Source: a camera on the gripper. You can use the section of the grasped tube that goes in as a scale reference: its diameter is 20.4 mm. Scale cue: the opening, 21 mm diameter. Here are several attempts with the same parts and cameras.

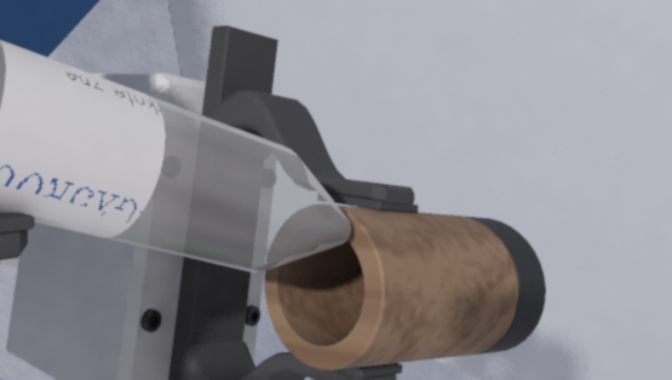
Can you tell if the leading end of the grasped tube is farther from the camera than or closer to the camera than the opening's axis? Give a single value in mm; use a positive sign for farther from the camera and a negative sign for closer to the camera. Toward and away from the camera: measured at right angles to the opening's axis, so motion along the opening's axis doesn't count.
-8.0
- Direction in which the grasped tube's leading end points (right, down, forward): [0.76, 0.30, 0.57]
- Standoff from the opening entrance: 3.4 mm

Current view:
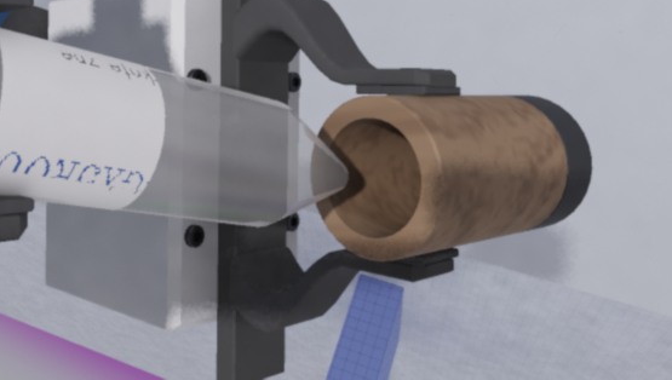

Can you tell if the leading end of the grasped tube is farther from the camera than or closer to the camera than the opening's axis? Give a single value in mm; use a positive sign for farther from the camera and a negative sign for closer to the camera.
3.9
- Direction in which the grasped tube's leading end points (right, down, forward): [0.77, 0.19, 0.61]
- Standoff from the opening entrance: 4.2 mm

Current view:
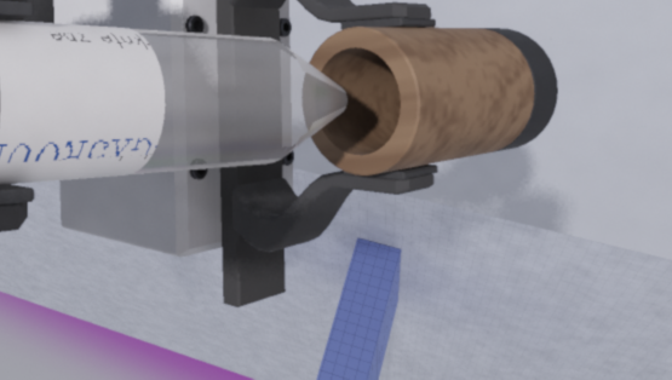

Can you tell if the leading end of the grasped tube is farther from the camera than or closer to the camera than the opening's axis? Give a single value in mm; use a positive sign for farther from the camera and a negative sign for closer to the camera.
-6.5
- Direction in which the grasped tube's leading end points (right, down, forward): [0.77, 0.00, 0.64]
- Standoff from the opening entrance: 13.3 mm
